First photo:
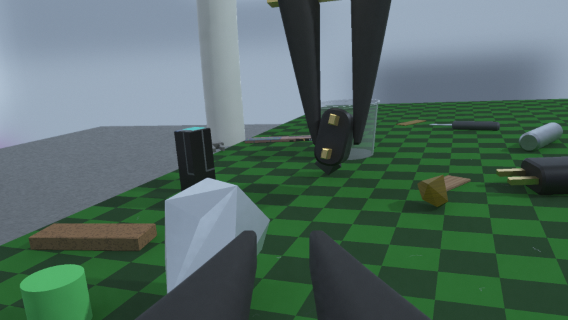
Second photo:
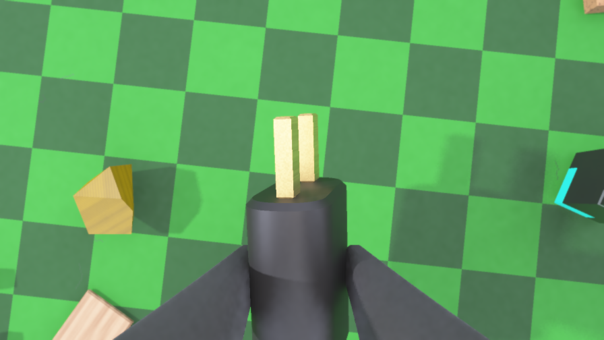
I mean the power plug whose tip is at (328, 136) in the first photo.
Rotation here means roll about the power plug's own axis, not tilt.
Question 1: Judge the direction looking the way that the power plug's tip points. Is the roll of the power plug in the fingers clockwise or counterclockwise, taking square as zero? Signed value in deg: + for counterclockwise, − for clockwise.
14
